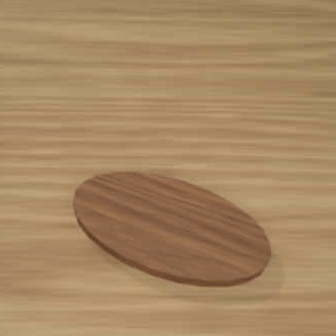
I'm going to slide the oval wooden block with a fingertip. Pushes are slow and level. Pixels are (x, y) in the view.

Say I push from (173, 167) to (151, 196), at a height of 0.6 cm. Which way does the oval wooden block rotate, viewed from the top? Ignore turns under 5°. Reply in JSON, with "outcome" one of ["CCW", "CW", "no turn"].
{"outcome": "CCW"}
